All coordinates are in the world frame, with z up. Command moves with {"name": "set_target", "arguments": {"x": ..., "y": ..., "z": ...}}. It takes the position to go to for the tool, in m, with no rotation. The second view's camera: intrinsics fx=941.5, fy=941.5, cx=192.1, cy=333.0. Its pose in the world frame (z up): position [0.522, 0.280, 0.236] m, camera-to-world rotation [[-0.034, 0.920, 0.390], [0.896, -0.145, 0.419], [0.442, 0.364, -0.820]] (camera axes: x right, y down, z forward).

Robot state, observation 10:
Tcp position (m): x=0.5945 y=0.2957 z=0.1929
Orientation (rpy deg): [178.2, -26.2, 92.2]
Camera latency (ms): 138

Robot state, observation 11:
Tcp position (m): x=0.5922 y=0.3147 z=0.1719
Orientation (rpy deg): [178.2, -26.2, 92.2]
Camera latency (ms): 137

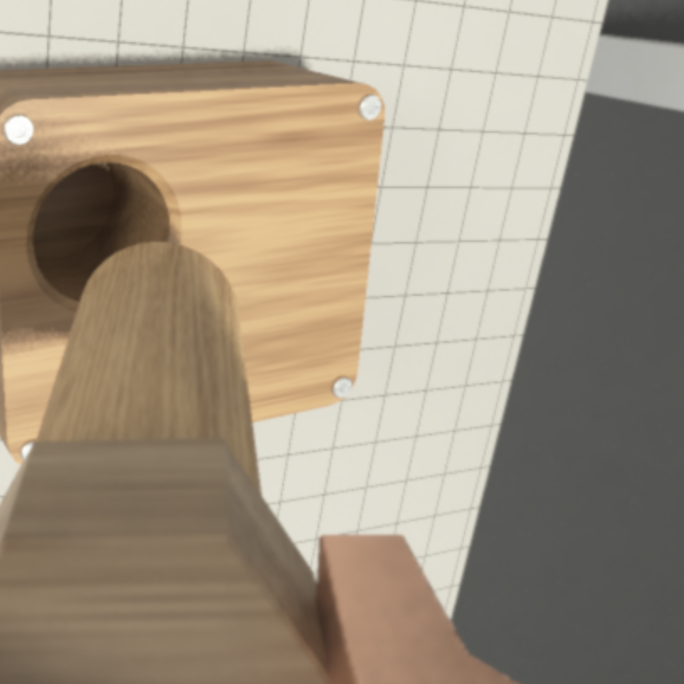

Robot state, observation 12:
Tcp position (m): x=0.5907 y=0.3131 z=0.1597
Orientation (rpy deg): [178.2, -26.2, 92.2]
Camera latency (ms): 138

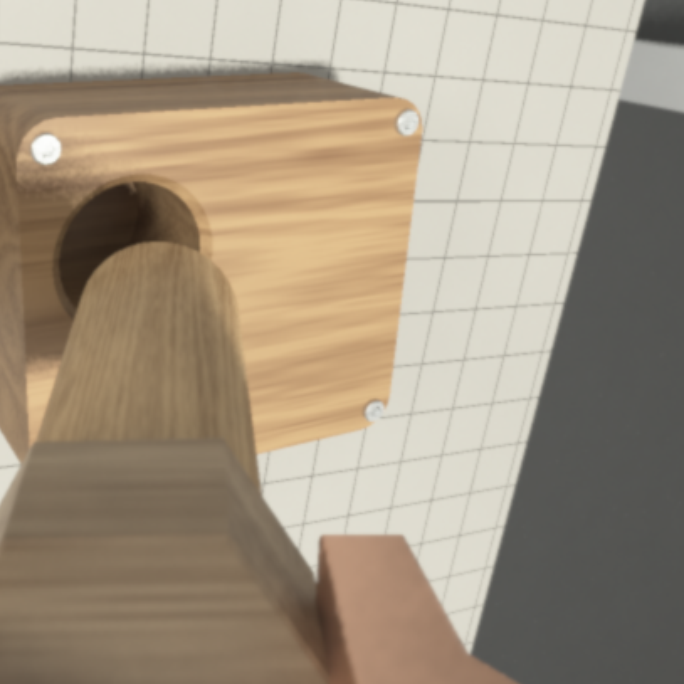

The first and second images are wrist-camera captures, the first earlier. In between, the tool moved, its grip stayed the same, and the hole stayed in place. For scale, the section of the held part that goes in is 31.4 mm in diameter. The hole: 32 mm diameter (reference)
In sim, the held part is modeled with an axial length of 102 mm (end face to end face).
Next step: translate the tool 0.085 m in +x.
{"name": "set_target", "arguments": {"x": 0.6757, "y": 0.3131, "z": 0.1597}}
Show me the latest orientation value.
[178.2, -26.2, 92.2]
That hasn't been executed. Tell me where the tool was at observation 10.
x=0.5945 y=0.2957 z=0.1929
